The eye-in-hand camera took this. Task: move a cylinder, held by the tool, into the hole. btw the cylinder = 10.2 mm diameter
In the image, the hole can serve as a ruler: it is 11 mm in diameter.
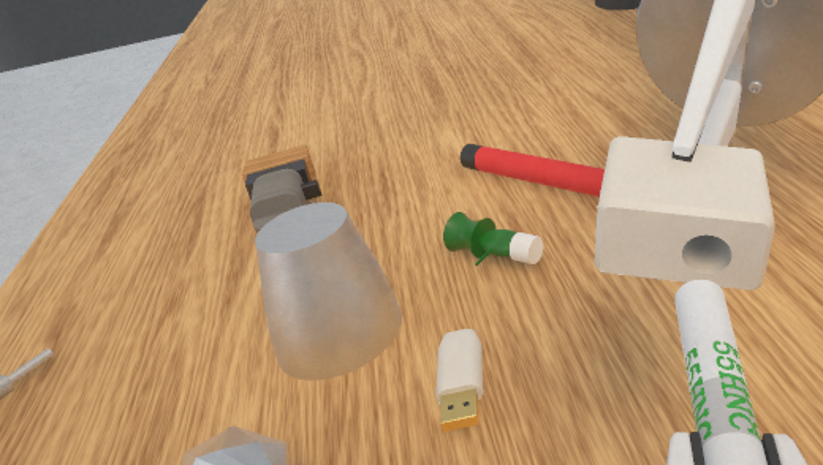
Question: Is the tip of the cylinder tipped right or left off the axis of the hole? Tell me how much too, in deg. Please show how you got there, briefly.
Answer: Tip at (698, 295)
30 mm back along its center line: (724, 416)
If it were straight, that would be at (701, 414)
The difference has a component of 22.7 px right
At about 5.93 px/mm, that's 22.7 / 5.93 = 3.8 mm
Its tail end leans asin(3.8 / 30) = 7° that way, so its tip points left
Answer: left, 7°
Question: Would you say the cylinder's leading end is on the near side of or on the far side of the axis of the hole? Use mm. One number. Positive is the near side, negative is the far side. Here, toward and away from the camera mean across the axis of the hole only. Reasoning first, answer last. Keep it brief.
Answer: Tip at (698, 295), hole at (706, 254)
Gap along the axis ≈ 12.5 mm
Pushed straight in, it lands at (698, 257)
Its miss has a component of 2.9 px to the far side
Scale that way ≈ 3.53 px/mm
Offset = 2.9 / 3.53 = 0.8 mm
Answer: -0.8
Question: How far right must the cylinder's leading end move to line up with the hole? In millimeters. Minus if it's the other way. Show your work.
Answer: Tip at (698, 295), hole at (706, 254)
Gap along the axis ≈ 12.5 mm
Pushed straight in, it lands at (698, 257)
Its miss has a component of 8.9 px left
Scale that way ≈ 4.52 px/mm
Offset = 8.9 / 4.52 = 2.0 mm
Answer: 2.0
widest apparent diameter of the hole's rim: 50 px
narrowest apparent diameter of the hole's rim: 39 px
